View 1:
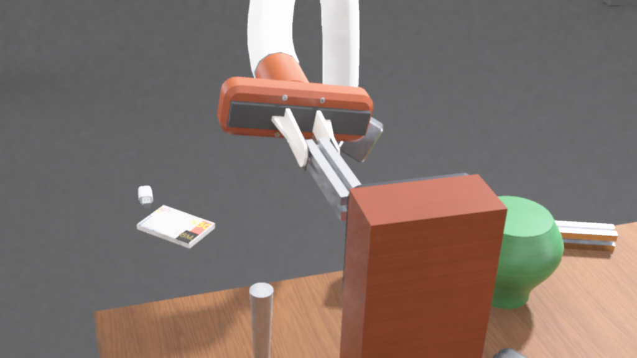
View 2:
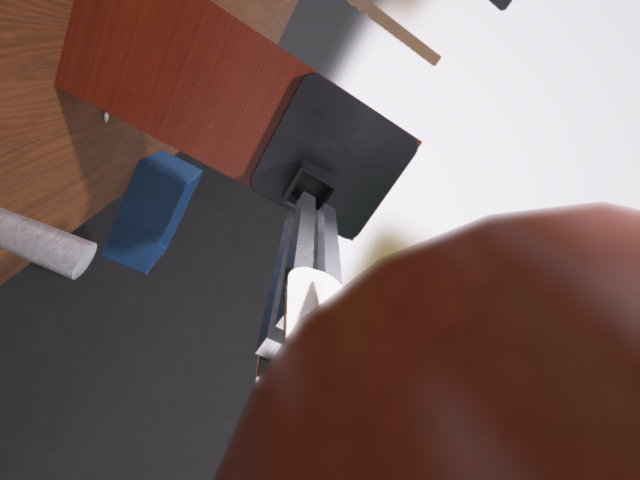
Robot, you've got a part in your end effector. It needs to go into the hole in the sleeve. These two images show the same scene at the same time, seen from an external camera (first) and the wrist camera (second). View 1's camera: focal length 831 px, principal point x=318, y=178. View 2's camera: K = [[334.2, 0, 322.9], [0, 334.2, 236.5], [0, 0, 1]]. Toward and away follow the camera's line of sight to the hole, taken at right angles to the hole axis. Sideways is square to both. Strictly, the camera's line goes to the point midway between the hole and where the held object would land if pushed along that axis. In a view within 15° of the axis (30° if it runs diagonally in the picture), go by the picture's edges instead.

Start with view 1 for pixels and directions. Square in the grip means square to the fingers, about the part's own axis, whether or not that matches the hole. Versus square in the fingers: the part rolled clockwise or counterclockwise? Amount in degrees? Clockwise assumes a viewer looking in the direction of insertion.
clockwise, 11°
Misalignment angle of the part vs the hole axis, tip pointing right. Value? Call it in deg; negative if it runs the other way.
3
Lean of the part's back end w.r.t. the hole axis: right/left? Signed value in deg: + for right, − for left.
-3
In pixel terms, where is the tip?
x=354, y=206
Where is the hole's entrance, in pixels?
x=367, y=229
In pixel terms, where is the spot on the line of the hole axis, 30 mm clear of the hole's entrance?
x=354, y=207
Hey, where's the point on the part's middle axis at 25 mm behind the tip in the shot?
x=342, y=190
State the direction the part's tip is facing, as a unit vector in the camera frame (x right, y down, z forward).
[0.30, 0.46, -0.84]
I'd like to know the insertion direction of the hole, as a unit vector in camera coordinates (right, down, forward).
[0.26, 0.49, -0.83]
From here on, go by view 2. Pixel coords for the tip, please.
x=310, y=214
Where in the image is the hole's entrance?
x=309, y=195
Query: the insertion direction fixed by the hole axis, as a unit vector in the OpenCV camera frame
[-0.05, -0.45, 0.89]
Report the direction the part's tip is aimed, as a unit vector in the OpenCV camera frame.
[-0.01, -0.46, 0.89]
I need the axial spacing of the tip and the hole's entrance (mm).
30.5 mm
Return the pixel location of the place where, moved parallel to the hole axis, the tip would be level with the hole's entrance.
x=309, y=195
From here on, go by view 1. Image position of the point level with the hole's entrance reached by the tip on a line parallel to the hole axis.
x=367, y=229
